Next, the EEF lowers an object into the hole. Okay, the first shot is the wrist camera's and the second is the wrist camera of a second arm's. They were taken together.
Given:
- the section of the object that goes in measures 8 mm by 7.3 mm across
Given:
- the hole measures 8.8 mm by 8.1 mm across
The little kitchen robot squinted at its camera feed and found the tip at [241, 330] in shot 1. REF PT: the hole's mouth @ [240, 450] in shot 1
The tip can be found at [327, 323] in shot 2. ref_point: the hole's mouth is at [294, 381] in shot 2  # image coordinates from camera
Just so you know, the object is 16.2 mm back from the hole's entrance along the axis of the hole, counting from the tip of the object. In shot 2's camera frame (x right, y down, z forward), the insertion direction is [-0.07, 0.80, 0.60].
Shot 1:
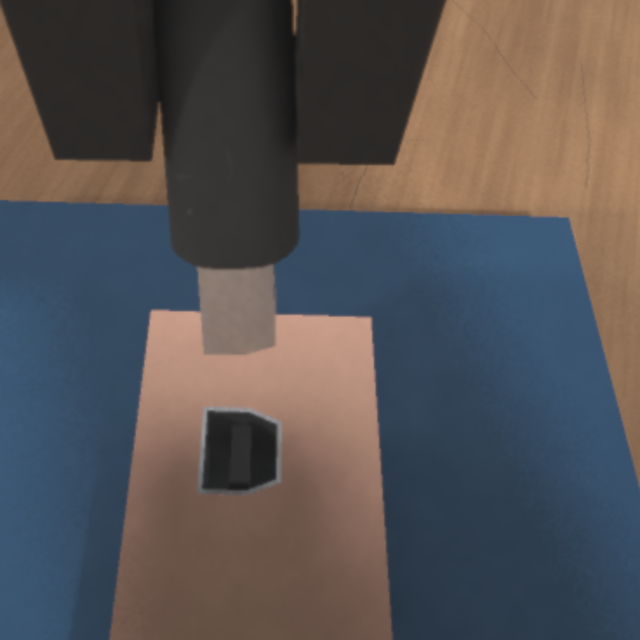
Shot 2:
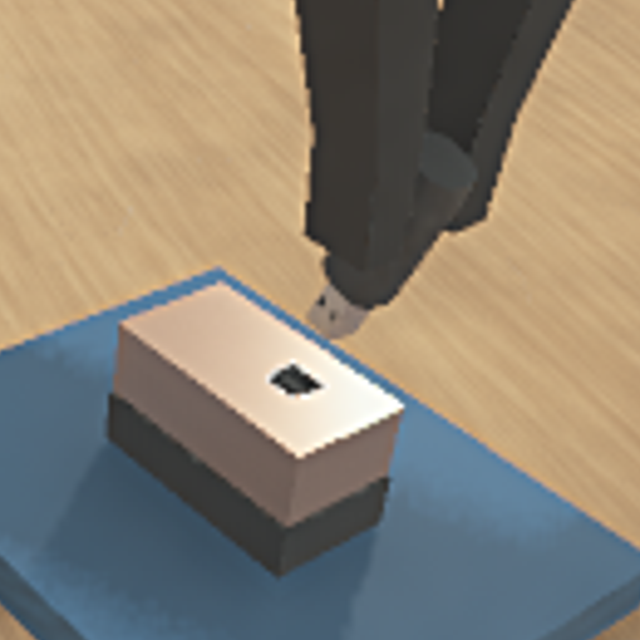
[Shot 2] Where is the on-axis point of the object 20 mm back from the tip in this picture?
[378, 249]
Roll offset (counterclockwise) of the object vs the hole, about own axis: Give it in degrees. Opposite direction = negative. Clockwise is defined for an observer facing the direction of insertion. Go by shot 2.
+1
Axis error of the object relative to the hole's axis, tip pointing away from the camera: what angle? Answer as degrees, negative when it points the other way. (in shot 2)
+11
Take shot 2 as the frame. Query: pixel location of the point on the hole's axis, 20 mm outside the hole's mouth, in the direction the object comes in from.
[310, 292]
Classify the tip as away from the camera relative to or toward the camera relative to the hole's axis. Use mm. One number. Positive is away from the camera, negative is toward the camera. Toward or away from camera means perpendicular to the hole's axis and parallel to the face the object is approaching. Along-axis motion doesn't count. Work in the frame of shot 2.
-3
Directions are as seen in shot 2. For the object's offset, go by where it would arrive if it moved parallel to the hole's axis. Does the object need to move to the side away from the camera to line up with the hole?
Yes
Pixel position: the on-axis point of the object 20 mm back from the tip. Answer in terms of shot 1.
[232, 161]
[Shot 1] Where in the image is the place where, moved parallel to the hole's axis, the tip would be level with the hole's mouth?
[241, 405]
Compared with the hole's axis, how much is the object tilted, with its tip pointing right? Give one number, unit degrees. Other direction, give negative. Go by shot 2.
-18
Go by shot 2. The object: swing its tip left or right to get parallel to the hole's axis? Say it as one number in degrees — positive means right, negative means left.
+18
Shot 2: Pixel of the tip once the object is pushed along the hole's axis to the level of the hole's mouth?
[314, 394]
